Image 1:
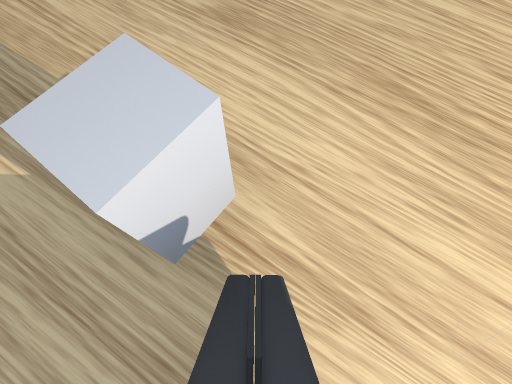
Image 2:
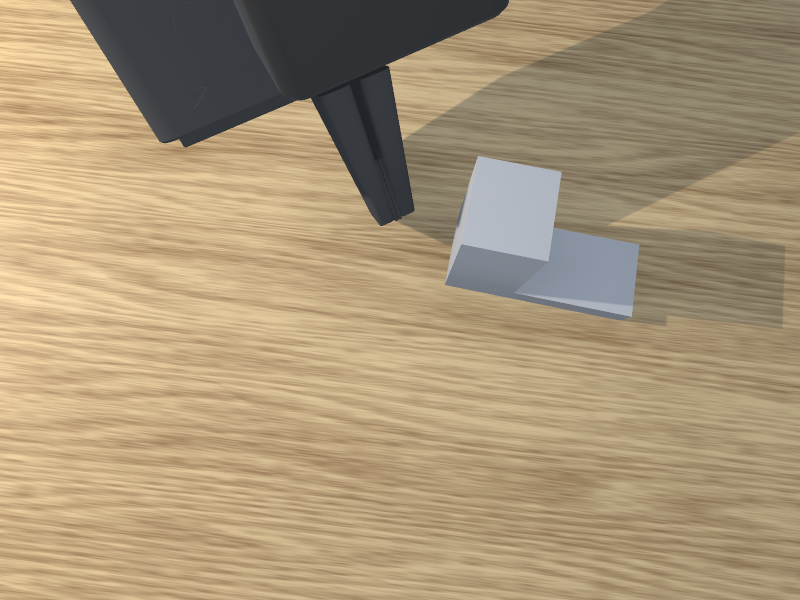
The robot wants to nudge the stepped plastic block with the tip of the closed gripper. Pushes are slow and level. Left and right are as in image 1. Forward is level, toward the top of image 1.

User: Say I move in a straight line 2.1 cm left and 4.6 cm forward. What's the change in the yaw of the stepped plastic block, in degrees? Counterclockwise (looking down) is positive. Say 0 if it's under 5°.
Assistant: 24
